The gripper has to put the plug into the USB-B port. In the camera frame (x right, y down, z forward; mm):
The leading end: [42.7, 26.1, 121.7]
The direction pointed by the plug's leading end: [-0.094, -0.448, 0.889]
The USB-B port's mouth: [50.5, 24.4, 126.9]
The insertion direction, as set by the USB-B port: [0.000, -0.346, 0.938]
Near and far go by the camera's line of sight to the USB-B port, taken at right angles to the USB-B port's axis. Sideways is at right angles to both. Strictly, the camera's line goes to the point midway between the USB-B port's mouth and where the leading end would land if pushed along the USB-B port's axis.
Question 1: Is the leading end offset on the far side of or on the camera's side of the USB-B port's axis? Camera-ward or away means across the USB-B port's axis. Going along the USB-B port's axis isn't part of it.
camera's side
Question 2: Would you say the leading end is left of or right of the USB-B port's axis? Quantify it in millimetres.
6 mm left
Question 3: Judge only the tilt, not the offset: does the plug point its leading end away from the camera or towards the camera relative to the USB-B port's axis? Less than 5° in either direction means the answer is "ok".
towards
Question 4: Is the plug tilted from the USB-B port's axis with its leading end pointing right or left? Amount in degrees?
1° left
